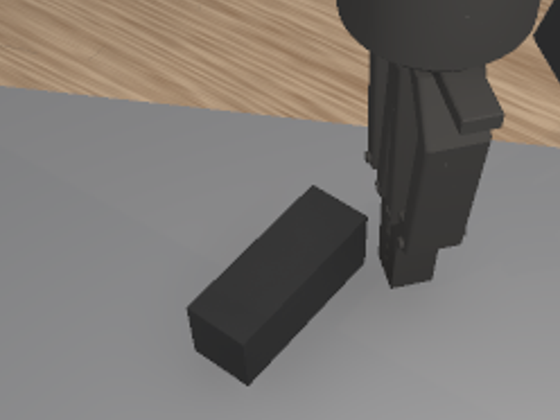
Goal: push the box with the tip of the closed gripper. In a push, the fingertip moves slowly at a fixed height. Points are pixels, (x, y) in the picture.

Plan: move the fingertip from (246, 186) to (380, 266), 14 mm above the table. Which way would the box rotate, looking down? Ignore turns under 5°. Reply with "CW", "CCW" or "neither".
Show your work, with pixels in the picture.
In the picture, it goes mostly right.
The center of mass is at (280, 283).
The push's line passes above the center of mass.
Pushing right, above the center of mass, turns it clockwise.
Answer: CW
